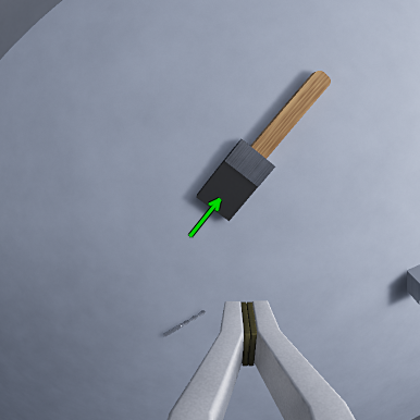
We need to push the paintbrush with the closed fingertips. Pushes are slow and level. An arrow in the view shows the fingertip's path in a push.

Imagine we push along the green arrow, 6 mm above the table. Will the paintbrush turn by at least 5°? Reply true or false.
false
